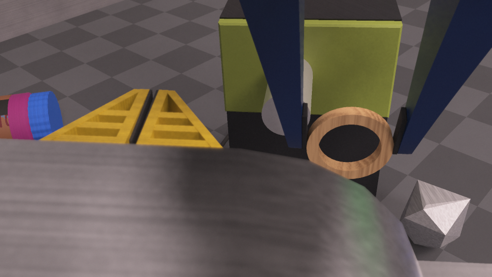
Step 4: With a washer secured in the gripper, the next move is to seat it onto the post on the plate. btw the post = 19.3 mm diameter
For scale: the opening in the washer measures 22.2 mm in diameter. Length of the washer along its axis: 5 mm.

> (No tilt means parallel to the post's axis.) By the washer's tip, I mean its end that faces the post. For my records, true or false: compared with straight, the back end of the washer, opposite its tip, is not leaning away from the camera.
False
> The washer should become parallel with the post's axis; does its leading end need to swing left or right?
Right
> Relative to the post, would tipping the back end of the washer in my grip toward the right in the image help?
No
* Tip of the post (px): (285, 115)
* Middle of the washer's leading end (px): (348, 140)
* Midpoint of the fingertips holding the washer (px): (348, 145)
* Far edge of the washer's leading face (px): (345, 170)
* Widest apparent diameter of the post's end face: 49 px
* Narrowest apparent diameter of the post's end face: 41 px
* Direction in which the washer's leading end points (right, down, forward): [0.10, -0.64, 0.76]
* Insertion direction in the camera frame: [0.14, -0.57, 0.81]
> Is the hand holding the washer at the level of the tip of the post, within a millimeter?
No
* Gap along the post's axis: 14.4 mm
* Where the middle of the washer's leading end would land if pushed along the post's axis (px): (347, 118)
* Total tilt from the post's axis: 5°
